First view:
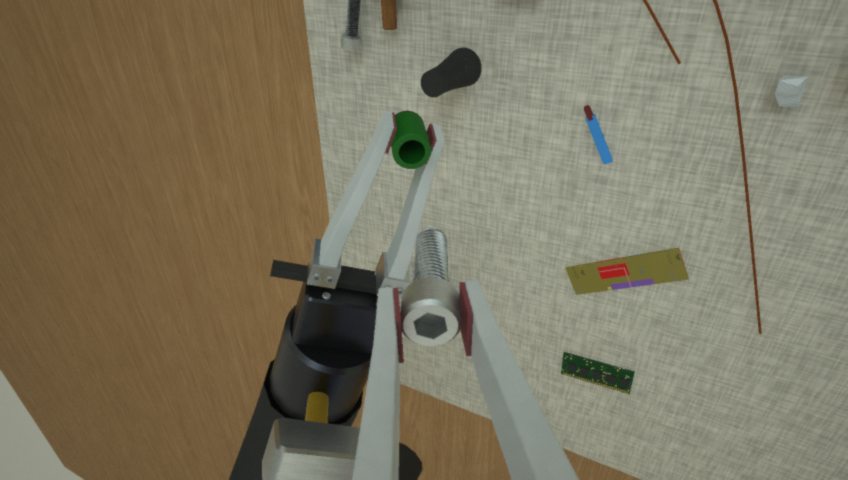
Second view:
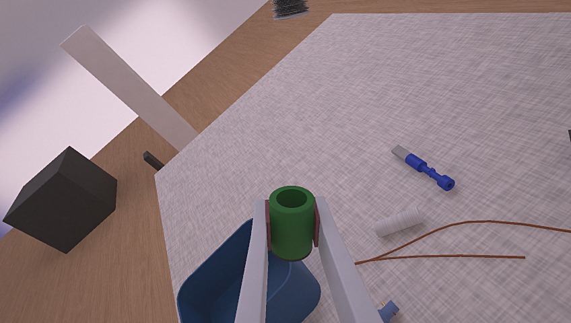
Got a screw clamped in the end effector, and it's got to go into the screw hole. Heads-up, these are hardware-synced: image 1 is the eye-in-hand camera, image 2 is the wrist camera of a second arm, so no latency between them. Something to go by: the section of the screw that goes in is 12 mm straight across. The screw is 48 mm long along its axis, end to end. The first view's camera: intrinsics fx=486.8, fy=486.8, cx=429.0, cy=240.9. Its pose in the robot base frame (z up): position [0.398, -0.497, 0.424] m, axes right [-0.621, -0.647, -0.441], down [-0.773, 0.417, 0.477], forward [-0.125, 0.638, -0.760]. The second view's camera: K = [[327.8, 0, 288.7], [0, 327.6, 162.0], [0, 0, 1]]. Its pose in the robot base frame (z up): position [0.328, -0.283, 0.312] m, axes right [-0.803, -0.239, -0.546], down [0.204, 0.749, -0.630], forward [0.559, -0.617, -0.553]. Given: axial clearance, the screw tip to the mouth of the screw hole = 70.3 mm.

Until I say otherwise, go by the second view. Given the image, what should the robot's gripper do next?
Swing the screw's back end 10° right, pivoting on its tip. Then guide it straight in.
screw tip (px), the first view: [431, 239]
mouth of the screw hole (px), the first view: [411, 152]
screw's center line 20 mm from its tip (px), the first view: [431, 270]
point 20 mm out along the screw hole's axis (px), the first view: [416, 172]
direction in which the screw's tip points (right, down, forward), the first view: [0.01, -0.54, 0.84]
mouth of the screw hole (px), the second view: [291, 198]
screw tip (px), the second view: [291, 16]
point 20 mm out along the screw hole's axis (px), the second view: [291, 156]
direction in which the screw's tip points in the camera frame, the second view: [0.17, 0.86, 0.48]
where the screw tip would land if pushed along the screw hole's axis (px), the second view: [291, 197]
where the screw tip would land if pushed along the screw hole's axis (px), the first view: [411, 151]
